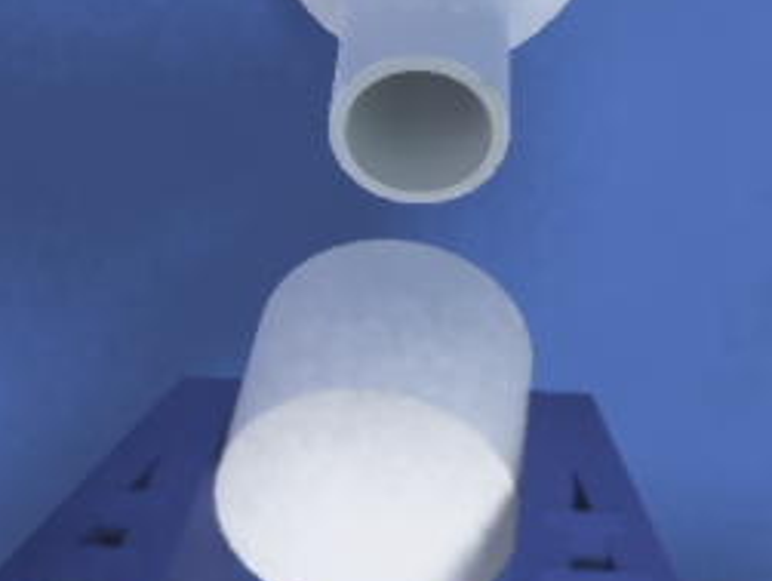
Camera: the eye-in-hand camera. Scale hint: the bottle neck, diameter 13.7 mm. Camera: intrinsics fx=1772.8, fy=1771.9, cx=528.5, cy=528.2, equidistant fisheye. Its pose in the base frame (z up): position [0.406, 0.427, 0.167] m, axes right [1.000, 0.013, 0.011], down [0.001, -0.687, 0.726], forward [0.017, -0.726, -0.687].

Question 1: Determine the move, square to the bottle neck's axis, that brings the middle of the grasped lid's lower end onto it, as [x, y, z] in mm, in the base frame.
[0.7, 0.9, 0.0]

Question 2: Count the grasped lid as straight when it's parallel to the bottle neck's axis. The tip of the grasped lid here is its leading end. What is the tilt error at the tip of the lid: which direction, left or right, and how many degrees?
Right, 4°

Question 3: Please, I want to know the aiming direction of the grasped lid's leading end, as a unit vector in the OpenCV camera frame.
[0.05, -0.67, 0.74]

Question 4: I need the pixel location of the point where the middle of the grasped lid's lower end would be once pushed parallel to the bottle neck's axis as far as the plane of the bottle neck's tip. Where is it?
[409, 143]

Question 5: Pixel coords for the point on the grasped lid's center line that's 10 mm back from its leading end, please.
[377, 450]

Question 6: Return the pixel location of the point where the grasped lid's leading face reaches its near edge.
[402, 238]

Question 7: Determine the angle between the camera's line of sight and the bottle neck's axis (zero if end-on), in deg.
34

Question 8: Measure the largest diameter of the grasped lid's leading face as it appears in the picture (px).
274

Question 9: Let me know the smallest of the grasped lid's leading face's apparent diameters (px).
218

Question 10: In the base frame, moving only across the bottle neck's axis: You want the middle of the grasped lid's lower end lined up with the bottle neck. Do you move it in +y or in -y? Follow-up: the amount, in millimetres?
0.9 mm +y

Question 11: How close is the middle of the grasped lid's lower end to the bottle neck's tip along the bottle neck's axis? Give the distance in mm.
24.4 mm

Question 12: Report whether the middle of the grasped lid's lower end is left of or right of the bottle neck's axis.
left

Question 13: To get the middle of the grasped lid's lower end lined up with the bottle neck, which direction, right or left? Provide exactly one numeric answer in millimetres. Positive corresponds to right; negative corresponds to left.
0.6

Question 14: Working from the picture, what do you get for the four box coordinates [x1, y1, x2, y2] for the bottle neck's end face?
[328, 56, 508, 205]

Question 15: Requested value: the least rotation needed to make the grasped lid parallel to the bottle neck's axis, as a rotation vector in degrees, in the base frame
[5, 3, 0]

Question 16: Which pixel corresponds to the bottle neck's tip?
[418, 133]

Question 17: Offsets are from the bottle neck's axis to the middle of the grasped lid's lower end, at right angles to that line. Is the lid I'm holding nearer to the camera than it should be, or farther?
It's farther than it should be.

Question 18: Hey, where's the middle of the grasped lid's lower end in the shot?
[394, 352]

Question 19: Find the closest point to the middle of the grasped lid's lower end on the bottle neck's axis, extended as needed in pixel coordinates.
[405, 342]

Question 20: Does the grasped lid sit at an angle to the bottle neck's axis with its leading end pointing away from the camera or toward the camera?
away
